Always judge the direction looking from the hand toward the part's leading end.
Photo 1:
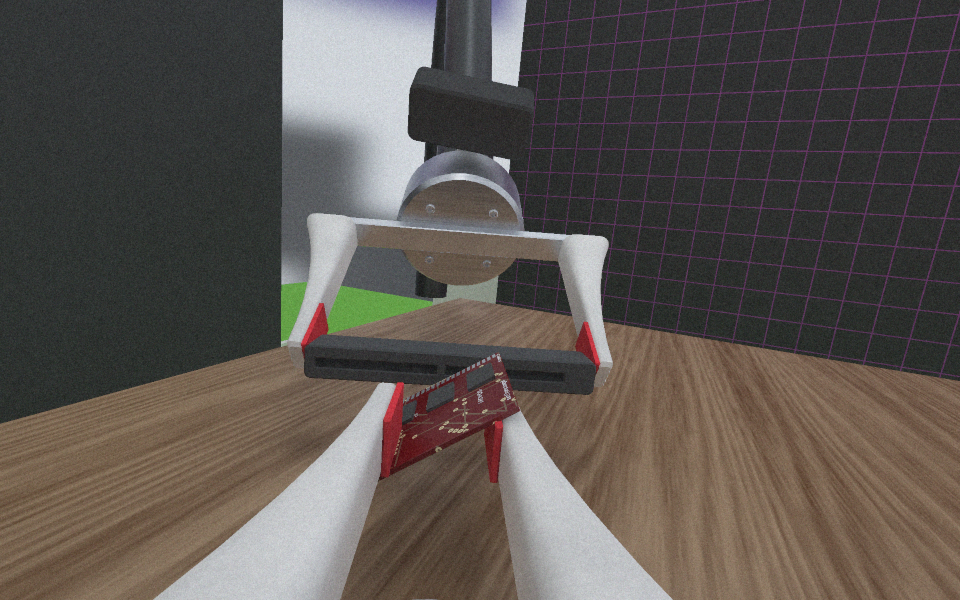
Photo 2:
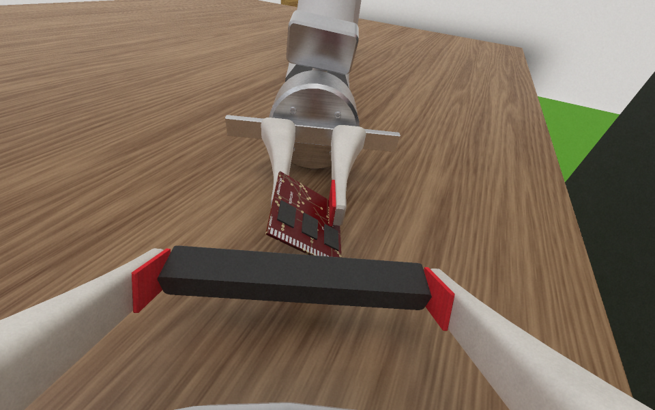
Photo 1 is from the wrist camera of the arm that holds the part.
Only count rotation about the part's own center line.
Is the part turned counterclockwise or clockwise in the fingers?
Counterclockwise
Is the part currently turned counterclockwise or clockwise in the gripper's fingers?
Counterclockwise
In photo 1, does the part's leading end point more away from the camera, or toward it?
Away
